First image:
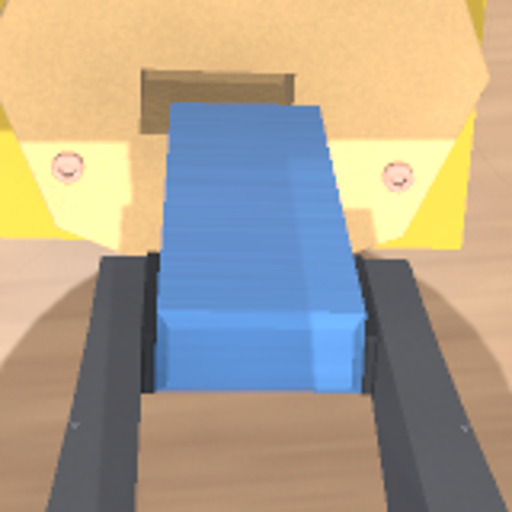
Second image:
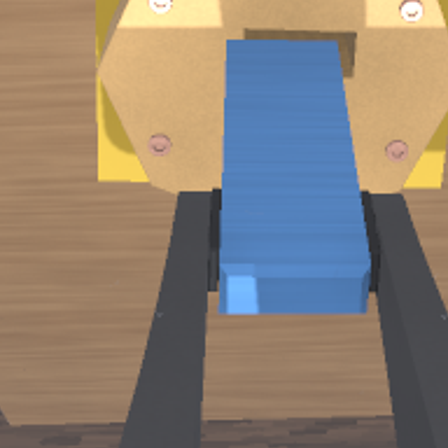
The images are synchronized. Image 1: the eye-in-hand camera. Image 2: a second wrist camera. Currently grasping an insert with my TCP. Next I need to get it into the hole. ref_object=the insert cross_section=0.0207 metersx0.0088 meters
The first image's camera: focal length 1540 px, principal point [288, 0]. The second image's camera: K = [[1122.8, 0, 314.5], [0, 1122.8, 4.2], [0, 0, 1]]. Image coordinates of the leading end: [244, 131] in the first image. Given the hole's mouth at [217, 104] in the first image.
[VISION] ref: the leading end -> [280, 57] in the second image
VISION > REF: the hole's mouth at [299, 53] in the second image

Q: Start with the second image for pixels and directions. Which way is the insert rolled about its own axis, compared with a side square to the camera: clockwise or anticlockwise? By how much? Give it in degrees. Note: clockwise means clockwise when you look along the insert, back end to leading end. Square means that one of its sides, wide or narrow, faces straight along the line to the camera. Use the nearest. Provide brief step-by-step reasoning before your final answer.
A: Across its leading end, its midline runs from [232, 56] to [328, 58]
Square to the camera, that would run from [232, 60] to [329, 54]
So it's rolled about 5° clockwise
Answer: Clockwise, 5 degrees

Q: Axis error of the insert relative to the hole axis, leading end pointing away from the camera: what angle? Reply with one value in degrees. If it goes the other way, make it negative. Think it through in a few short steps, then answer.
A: Leading end at [280, 57]
50 mm back along its center line: [290, 222]
If it were straight, that would be at [289, 205]
The difference has a component of 16.8 px further from the camera
At about 5.66 px/mm, that's 16.8 / 5.66 = 3.0 mm
Its back end leans asin(3.0 / 50) = 3° that way, so its leading end points nearer to the camera
Answer: -3

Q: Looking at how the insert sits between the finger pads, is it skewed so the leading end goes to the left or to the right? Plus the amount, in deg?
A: 0 degrees

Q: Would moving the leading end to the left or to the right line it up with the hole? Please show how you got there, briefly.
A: Leading end at [280, 57], hole at [299, 53]
Gap along the axis ≈ 5.5 mm
Pushed straight in, it lands at [280, 45]
Its miss has a component of 18.4 px to the left
Scale that way ≈ 5.16 px/mm
Offset = 18.4 / 5.16 = 3.6 mm
Answer: Right
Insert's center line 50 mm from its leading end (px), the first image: [255, 286]
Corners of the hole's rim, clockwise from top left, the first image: [141, 69], [295, 74], [291, 138], [139, 134]
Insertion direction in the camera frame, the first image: [-0.05, -0.31, 0.95]
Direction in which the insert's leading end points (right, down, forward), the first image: [-0.05, -0.26, 0.97]
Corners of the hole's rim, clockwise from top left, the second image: [243, 28], [356, 32], [353, 78], [242, 74]
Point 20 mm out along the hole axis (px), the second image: [303, 102]
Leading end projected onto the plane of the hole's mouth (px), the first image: [243, 116]

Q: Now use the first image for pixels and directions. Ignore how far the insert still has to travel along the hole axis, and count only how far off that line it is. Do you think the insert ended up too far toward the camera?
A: No

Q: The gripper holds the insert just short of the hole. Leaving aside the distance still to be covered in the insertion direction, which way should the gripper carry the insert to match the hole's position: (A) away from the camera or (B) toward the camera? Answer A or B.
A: B
